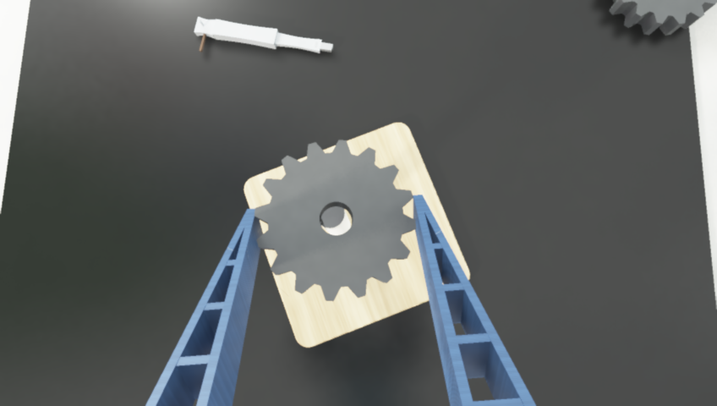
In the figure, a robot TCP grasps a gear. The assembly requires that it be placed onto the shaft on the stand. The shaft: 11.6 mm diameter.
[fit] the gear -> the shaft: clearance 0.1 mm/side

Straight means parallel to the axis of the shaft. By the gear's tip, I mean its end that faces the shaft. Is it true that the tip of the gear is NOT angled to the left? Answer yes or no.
no
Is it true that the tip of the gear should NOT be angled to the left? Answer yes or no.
yes
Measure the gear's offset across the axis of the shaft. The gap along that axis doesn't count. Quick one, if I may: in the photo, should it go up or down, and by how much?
Up, 4.0 mm
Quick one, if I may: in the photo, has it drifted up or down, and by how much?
Down, 4.0 mm
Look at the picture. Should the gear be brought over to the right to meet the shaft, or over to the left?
left
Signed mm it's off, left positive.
-2.9 mm
